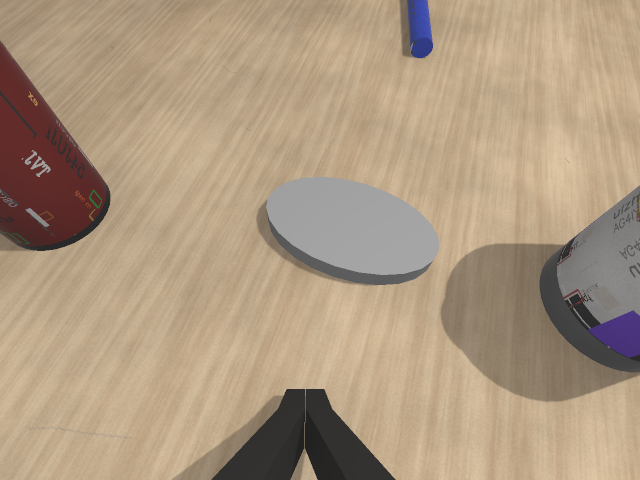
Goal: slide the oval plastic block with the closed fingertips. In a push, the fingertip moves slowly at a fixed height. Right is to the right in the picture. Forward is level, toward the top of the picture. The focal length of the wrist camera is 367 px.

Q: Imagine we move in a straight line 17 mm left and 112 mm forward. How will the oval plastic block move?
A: It slides, and turns clockwise by about 30° (seen from above).
